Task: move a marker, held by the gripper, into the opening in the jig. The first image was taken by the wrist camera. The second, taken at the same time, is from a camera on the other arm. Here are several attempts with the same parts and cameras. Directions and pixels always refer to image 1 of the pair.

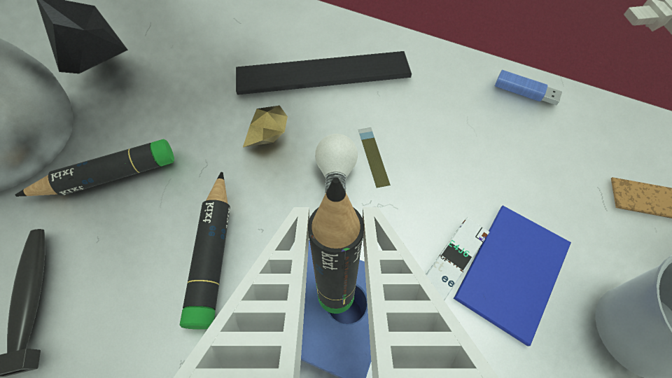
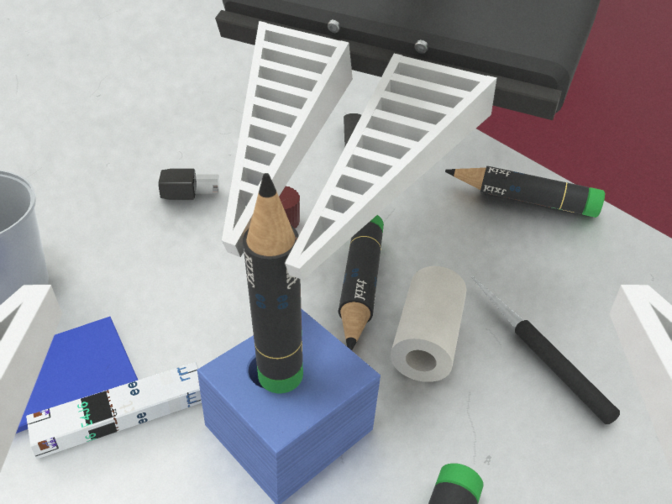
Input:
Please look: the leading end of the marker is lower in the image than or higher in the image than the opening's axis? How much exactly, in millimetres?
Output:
3.0 mm higher

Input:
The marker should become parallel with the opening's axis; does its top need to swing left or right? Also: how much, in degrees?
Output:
0°

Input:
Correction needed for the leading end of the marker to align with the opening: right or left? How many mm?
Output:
5.4 mm right

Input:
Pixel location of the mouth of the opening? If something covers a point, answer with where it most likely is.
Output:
(347, 302)

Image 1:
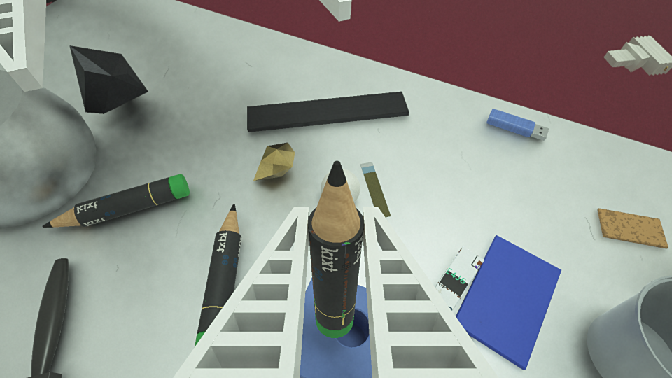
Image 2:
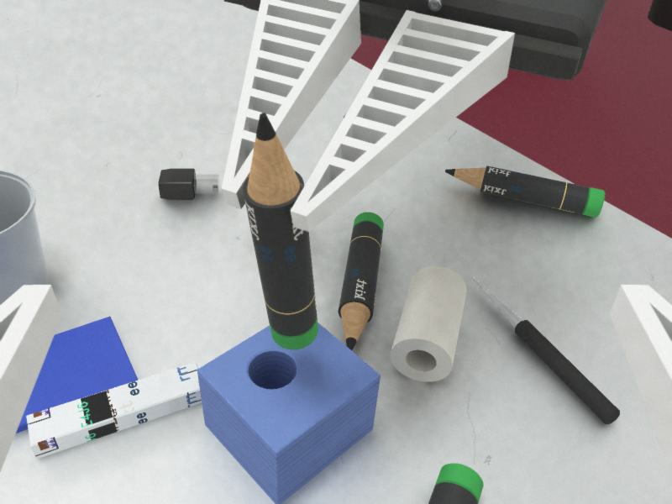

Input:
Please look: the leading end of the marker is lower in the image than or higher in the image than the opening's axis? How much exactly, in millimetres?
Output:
1.9 mm lower

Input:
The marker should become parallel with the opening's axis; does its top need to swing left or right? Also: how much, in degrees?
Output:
1° left

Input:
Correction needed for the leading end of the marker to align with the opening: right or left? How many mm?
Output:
9.0 mm right

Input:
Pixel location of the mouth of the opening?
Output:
(351, 327)

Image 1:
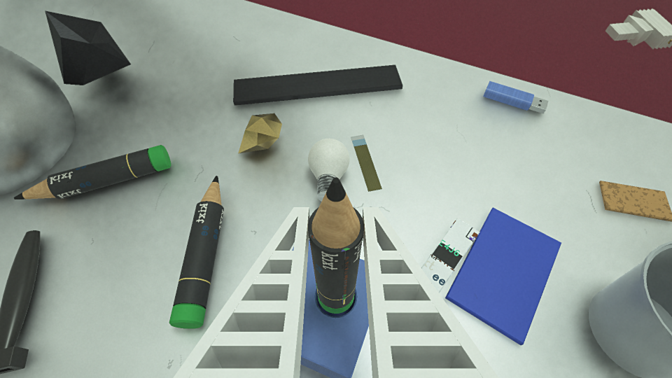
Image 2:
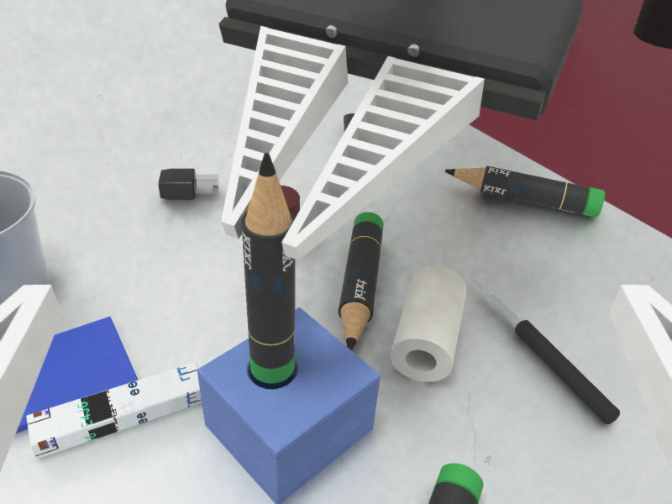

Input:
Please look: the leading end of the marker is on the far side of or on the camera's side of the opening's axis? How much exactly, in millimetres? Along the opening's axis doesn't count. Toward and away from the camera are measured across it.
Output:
0.0 mm

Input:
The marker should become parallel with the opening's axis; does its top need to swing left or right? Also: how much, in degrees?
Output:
0°

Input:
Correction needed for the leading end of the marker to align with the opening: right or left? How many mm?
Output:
0.0 mm

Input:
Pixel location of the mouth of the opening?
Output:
(336, 296)

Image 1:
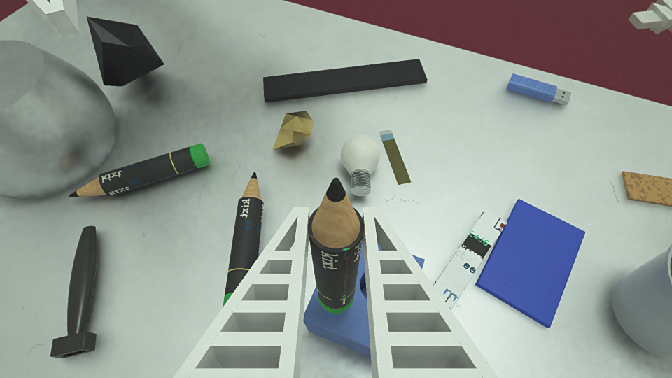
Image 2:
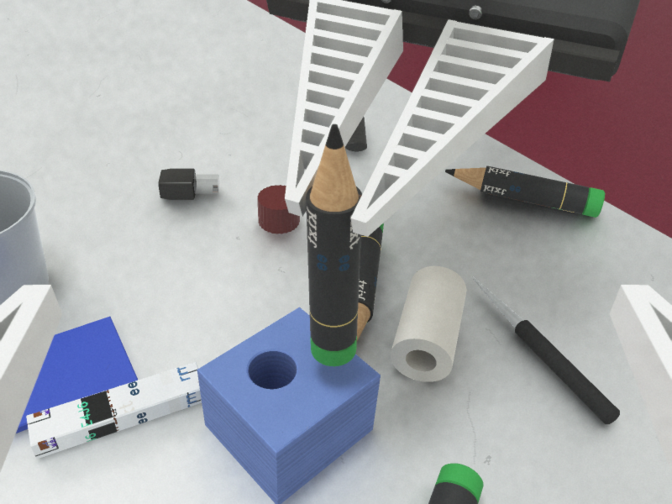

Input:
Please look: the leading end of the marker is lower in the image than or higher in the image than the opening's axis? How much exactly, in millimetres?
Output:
9.1 mm lower

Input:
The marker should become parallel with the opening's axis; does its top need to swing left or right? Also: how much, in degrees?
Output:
1° left

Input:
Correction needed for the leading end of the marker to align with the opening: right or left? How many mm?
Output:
22.1 mm right

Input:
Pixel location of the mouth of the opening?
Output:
(378, 284)

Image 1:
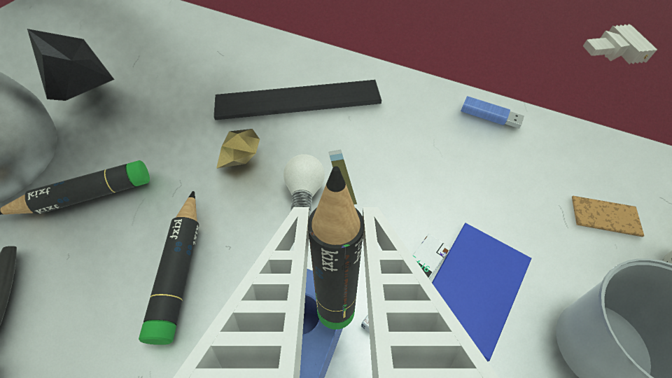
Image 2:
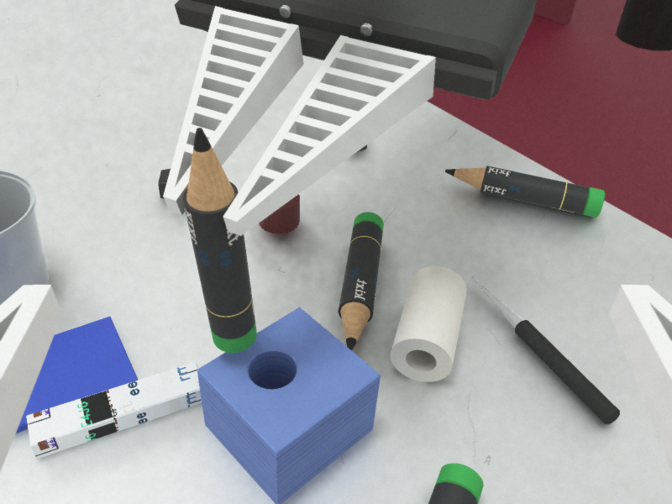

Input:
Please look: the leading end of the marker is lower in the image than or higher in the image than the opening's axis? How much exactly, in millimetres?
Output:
1.1 mm lower

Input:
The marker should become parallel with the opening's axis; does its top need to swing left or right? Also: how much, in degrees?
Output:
0°

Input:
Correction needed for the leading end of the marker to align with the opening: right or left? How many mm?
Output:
17.6 mm left

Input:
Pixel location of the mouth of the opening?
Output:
(300, 313)
